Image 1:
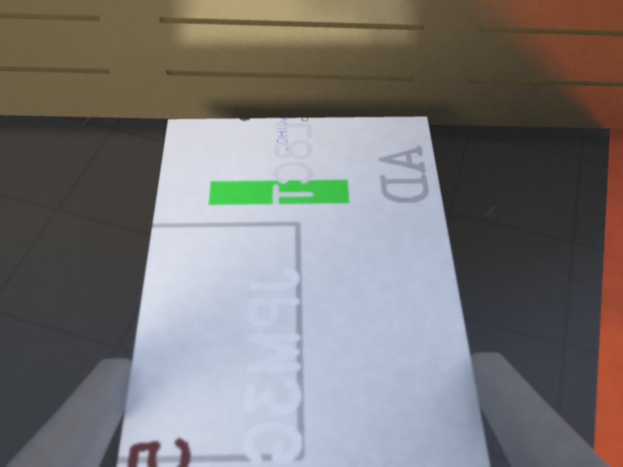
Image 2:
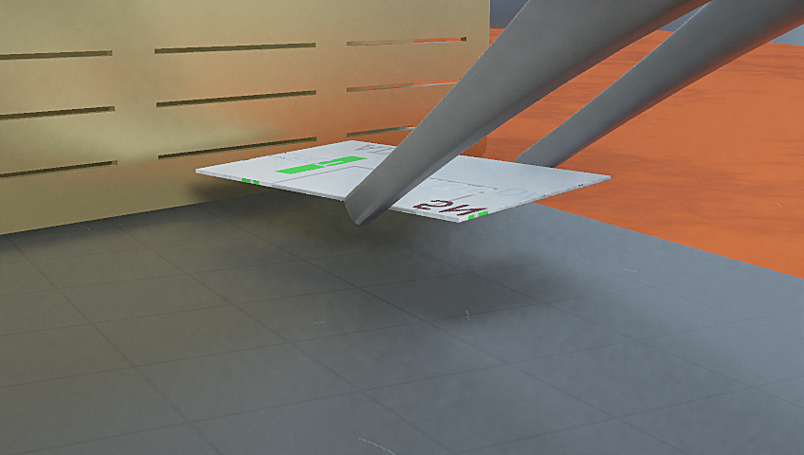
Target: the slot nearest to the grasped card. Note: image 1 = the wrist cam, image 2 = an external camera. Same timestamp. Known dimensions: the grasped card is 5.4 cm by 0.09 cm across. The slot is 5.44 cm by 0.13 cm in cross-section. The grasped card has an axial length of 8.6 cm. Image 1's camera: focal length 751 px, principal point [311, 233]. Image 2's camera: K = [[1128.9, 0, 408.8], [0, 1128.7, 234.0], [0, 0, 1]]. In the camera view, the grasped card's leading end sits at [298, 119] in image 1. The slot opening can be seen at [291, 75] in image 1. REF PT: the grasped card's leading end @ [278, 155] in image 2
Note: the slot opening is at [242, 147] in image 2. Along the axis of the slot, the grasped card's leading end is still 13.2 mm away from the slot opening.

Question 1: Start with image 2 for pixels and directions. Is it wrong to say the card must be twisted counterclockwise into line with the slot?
Yes
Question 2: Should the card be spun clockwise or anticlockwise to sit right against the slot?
clockwise
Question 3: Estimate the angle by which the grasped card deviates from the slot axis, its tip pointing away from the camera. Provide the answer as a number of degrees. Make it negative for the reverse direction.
0
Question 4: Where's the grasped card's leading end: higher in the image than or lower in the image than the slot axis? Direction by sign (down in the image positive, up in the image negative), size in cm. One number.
0.0
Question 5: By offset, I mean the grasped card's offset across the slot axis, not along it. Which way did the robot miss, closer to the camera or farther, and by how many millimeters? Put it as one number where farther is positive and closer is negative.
+2 mm
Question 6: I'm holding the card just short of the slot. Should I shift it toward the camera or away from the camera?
I should shift it toward the camera.
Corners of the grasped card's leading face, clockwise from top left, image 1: [175, 118], [420, 116], [419, 119], [175, 121]
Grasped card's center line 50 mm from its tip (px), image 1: [301, 320]
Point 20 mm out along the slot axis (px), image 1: [291, 138]
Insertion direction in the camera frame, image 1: [-0.02, -0.77, 0.64]
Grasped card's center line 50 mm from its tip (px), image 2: [417, 177]
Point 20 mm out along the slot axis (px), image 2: [291, 155]
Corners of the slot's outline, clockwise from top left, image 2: [161, 155], [313, 136], [314, 141], [161, 160]
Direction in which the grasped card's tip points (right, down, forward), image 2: [-0.73, -0.15, 0.66]
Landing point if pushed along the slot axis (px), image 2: [246, 150]
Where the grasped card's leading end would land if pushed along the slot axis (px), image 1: [297, 79]
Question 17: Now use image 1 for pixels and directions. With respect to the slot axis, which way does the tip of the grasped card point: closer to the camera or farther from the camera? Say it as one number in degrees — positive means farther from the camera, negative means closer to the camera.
0
